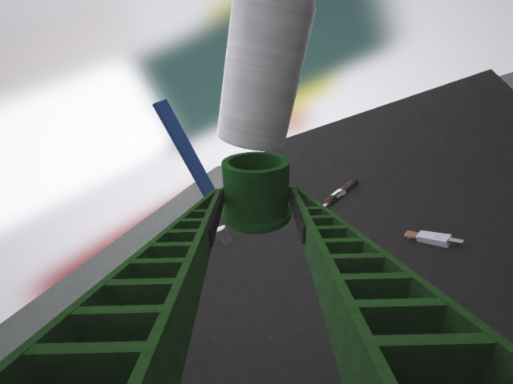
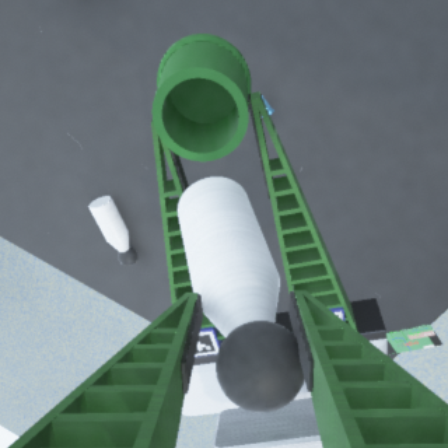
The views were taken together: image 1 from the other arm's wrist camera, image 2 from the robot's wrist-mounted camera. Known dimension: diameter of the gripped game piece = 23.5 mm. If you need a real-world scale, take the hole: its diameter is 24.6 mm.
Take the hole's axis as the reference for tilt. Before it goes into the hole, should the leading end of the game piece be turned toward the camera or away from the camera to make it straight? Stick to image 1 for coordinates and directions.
toward

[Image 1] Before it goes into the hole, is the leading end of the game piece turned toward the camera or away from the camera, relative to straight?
away

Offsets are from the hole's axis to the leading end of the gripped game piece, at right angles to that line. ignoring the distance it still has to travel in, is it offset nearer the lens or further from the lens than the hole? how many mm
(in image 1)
nearer the lens, 23.9 mm

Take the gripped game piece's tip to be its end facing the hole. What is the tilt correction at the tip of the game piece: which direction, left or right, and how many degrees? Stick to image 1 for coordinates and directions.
Right, 11°

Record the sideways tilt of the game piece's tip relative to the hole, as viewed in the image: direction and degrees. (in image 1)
Left, 11°

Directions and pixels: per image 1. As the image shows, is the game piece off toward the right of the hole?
No

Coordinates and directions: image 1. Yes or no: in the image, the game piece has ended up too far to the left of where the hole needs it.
Yes

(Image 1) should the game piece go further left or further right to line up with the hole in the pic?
further right
